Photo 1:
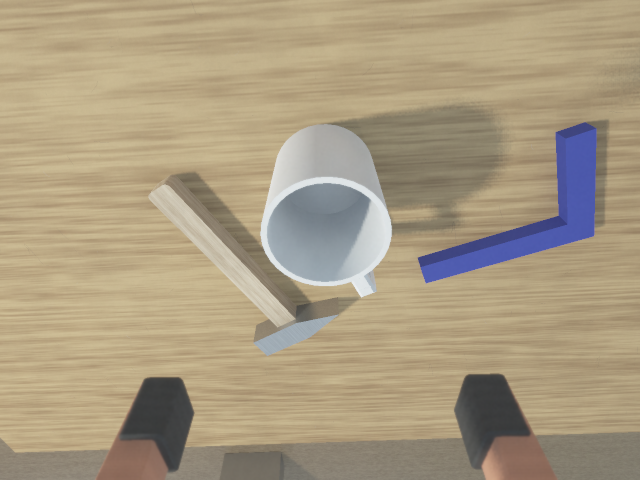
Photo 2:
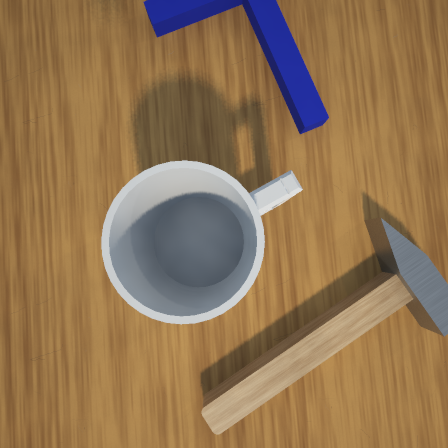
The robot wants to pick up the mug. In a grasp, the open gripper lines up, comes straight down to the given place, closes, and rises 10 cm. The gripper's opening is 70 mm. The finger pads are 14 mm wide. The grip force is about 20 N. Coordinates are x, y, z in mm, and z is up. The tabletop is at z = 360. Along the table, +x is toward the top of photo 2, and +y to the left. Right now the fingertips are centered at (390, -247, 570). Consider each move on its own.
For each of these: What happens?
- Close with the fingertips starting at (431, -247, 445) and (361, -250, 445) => It slips out as the fingers close.
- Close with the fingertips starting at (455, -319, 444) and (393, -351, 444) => The fingers miss it, and close on air.
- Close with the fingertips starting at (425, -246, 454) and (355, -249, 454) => The fingers miss it, and close on air.
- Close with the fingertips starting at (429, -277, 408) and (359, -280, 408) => A finger hits the mug on the way in.
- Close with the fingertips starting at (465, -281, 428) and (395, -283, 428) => It's held firmly, and lifts cleanly.
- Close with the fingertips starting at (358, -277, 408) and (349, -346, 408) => A finger hits the mug on the way in.
